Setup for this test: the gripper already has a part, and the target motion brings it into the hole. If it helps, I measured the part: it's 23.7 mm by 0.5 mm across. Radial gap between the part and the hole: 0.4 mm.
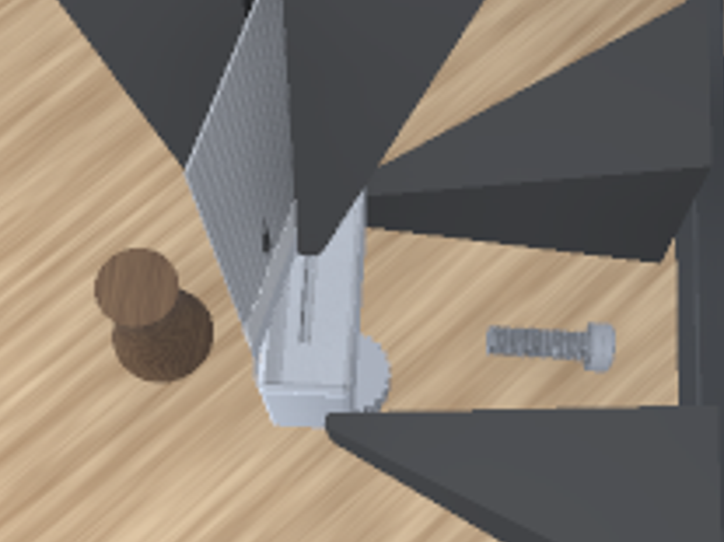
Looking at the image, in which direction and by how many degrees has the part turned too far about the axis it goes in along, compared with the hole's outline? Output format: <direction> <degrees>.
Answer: clockwise 15
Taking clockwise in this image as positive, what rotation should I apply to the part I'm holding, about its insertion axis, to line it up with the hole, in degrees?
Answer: -15°
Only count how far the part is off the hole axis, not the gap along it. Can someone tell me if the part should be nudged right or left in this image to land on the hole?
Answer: It should be nudged right.
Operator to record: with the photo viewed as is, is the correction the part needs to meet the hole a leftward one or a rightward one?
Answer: Rightward
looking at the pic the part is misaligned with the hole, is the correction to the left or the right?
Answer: to the right
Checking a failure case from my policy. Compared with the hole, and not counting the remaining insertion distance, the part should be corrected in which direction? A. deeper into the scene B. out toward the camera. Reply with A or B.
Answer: A
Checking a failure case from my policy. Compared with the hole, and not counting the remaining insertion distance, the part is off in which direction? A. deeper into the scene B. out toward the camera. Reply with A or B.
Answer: B
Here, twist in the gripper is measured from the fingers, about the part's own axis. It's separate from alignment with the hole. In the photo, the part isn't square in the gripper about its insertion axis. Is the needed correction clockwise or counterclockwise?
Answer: Counterclockwise
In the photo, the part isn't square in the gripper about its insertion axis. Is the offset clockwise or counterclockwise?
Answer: Clockwise
